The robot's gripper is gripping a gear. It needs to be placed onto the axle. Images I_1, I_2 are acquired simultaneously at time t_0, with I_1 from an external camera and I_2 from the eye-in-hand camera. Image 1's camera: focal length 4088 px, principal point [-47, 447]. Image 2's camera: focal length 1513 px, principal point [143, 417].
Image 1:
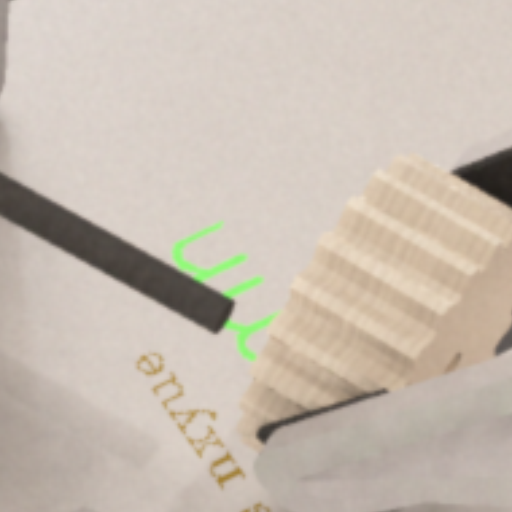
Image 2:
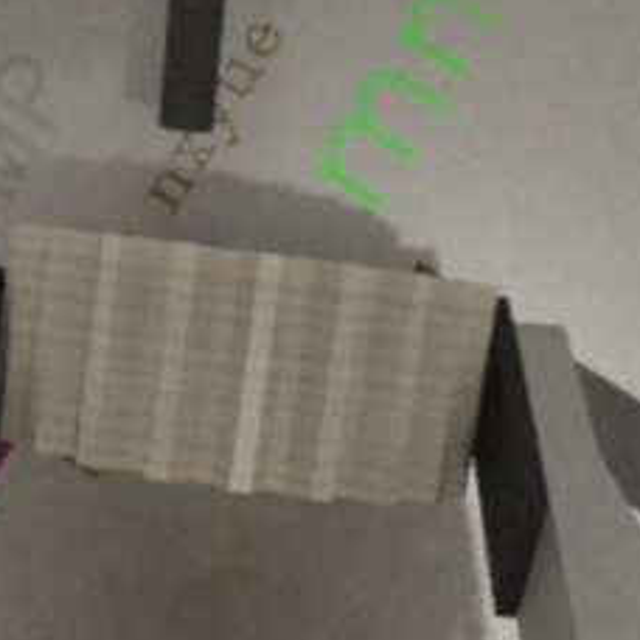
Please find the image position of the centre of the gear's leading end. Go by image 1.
[329, 299]
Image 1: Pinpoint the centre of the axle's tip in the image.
[224, 317]
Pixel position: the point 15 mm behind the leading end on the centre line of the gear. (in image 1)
[422, 354]
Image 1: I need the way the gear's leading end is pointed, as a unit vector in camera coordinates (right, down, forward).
[-0.81, -0.50, 0.29]
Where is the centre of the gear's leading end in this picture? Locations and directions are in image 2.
[254, 255]
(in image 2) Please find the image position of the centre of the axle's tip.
[185, 129]
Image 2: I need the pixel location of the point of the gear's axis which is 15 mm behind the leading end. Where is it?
[232, 411]
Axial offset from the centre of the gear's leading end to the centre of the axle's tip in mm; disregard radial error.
11.6 mm
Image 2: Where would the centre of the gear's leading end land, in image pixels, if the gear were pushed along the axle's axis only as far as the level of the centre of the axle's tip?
[265, 131]
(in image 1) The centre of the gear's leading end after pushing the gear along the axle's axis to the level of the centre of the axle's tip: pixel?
[256, 259]
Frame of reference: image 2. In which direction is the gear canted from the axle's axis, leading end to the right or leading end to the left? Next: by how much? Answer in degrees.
Right, 2 degrees
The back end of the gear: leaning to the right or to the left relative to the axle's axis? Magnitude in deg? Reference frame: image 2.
Left, 2 degrees
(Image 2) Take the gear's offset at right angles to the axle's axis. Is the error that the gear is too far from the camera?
No
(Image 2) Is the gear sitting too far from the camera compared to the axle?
No
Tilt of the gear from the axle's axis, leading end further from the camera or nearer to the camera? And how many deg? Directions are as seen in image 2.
0 degrees
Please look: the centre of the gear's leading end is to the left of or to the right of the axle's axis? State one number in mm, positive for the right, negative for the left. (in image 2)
7.6
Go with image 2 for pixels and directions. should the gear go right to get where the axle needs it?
no
